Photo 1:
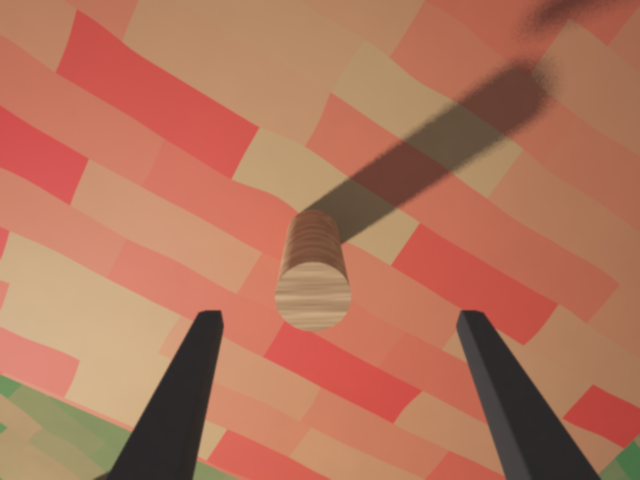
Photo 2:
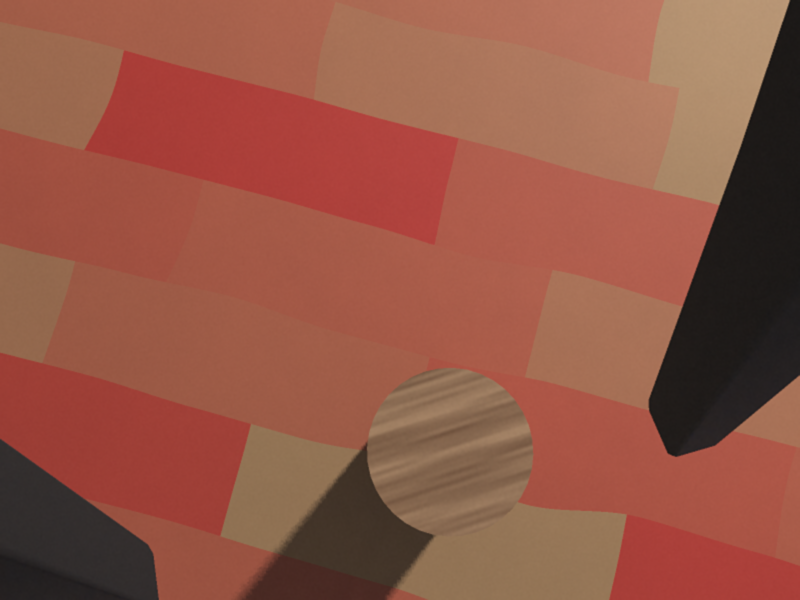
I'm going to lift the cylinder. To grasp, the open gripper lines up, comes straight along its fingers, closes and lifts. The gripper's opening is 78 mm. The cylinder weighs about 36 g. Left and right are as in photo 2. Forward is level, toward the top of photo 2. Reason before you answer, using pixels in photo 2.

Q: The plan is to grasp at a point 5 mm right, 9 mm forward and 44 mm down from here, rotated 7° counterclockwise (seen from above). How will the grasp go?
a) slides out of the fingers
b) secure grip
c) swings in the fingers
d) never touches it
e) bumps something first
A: Open fingertips: (251, 517) and (606, 364)
Their height above the table: 66 mm
Way in: clear.
The fingers overlap it by 22 mm from their tips.
Width at the pads: 29 mm
Once gripped, the pads press on it head-on.
Weight: about 36 g
Center of mass: (440, 447)
The pads can hold that.
Answer: b
